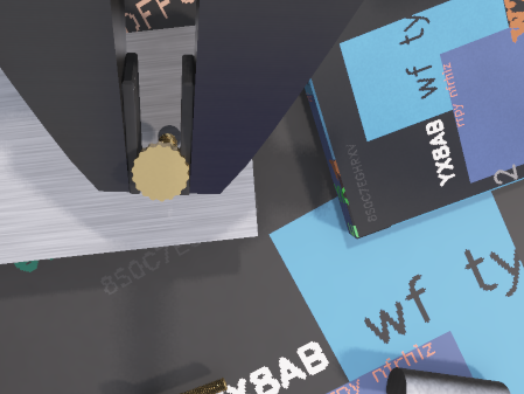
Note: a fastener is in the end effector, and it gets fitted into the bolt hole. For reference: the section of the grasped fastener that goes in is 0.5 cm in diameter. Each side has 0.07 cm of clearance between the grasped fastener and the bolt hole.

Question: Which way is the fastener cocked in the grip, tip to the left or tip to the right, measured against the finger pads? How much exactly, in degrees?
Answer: 1° right
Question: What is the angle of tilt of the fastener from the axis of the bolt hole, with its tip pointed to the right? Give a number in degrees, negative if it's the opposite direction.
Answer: 2
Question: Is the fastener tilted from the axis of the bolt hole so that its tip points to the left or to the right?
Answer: Right
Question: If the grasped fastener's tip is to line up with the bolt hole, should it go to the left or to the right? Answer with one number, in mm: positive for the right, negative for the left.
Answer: 0.4
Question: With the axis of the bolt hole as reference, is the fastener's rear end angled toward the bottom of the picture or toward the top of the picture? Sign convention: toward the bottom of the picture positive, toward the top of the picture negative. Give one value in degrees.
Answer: 8
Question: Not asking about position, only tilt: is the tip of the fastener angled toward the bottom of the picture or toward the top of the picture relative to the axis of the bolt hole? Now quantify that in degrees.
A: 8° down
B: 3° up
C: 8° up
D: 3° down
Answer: C
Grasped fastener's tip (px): (167, 142)
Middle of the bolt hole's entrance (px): (169, 137)
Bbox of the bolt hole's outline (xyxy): [157, 125, 181, 149]
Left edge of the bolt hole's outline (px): (157, 137)
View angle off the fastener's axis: 12°
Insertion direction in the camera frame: [-0.02, -0.24, 0.97]
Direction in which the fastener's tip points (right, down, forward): [0.02, -0.38, 0.93]
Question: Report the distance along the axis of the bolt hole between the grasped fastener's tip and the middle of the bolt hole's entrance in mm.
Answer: Can't tell exactly when looking along the axis: about 1 to 17 mm. A look from the side would help.
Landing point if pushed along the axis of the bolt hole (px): (167, 141)
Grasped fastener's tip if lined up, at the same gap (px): (169, 138)
